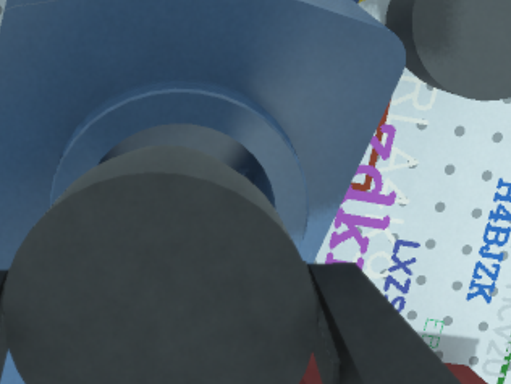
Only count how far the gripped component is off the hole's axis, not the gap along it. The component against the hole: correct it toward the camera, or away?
away
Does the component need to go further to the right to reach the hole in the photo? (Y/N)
Y
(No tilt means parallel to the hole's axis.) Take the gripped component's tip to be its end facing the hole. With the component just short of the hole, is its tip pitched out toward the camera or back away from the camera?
Back away from the camera
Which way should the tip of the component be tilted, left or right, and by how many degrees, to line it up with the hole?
Left, 2 degrees
